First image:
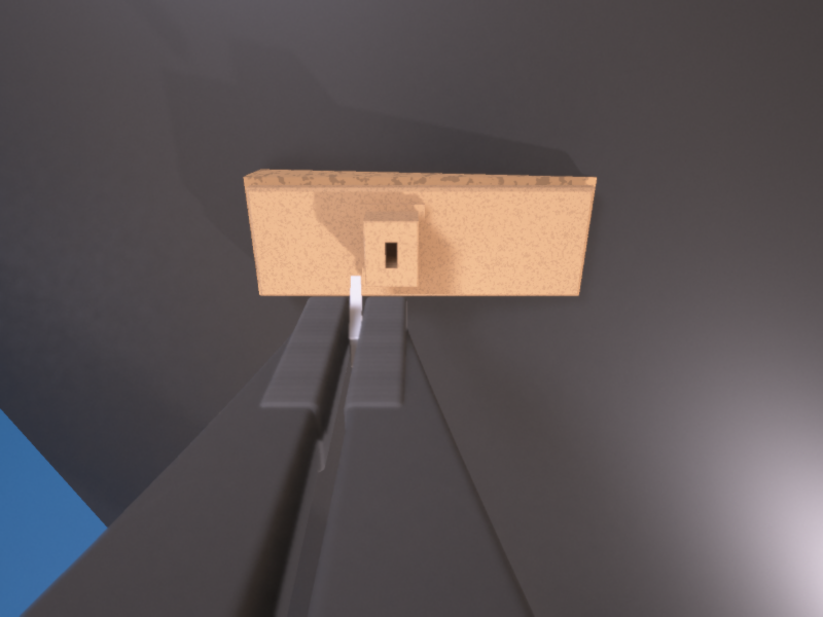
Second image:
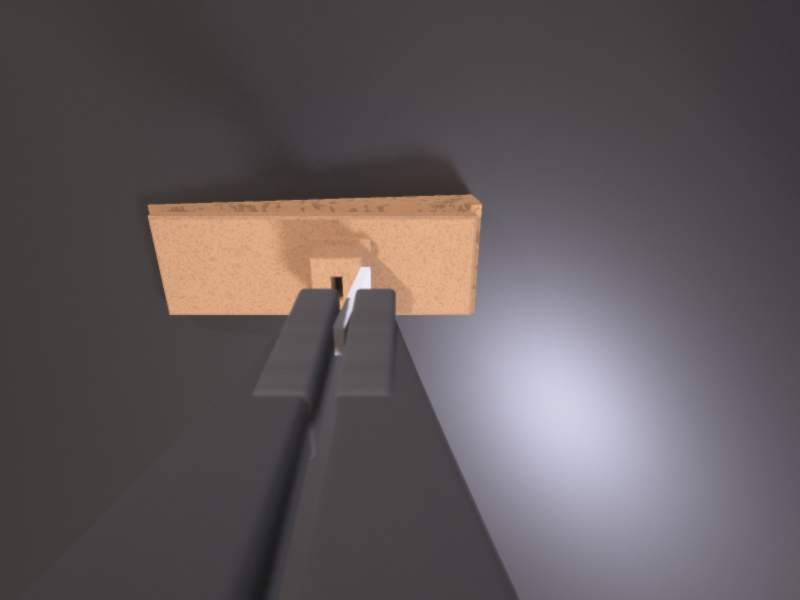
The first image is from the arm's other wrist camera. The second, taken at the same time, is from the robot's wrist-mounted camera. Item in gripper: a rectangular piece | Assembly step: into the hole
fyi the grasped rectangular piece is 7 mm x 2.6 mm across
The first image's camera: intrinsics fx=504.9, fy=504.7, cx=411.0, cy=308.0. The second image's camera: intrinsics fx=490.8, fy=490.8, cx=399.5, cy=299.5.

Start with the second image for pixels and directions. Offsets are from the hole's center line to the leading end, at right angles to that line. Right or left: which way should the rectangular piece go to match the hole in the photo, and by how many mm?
Left, 7.7 mm
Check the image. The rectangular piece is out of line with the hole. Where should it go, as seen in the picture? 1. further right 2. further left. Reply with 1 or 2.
2
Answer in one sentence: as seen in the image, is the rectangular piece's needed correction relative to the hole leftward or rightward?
Its needed correction is leftward.
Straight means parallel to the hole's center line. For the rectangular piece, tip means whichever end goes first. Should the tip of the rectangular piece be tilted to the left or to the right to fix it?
The tip should be tilted to the left.
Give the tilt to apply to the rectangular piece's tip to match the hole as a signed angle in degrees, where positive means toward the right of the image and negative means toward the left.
-5°
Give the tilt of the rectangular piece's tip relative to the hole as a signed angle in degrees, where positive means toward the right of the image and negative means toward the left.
+5°
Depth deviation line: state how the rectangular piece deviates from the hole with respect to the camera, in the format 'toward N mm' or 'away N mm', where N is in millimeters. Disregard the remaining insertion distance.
toward 8.9 mm
